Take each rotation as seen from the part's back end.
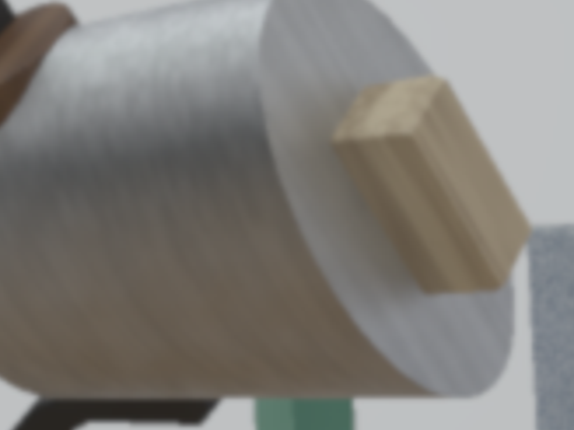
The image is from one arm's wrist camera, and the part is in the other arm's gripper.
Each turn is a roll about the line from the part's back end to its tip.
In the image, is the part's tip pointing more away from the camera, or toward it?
Toward
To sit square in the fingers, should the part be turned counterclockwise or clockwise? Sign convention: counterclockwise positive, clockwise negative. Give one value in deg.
4.4
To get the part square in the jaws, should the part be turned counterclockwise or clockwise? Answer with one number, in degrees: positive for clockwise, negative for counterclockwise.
-4.4
